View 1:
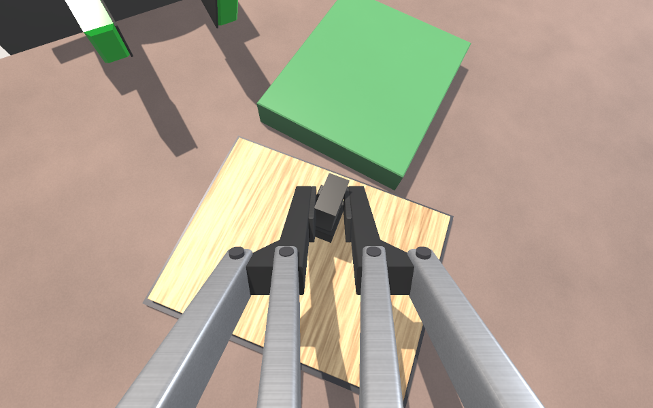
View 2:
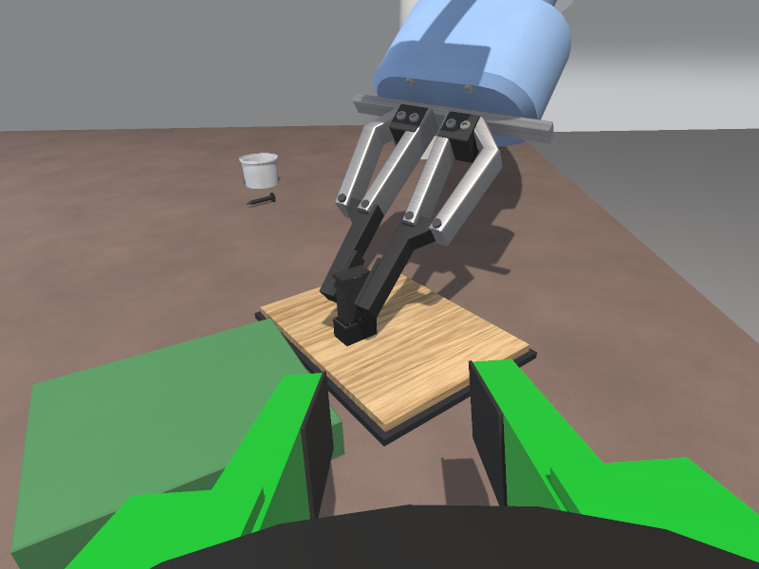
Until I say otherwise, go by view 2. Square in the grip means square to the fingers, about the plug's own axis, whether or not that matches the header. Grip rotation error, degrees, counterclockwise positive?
-21°
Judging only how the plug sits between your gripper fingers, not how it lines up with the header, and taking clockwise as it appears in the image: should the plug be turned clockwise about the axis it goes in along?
No
